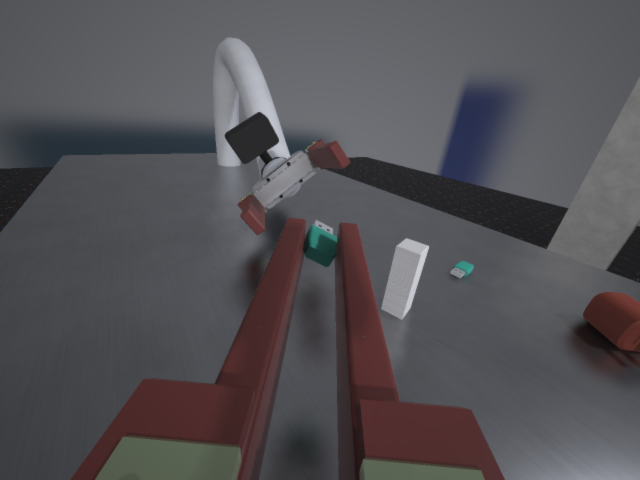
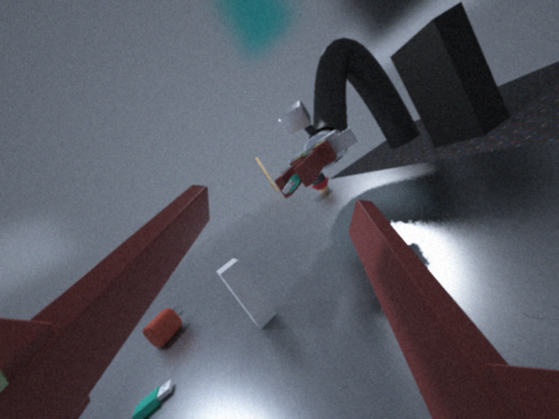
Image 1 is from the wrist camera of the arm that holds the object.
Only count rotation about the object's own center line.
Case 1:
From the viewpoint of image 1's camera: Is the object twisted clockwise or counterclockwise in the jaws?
clockwise
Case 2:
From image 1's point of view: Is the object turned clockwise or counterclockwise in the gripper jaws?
clockwise
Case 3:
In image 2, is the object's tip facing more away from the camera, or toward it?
toward
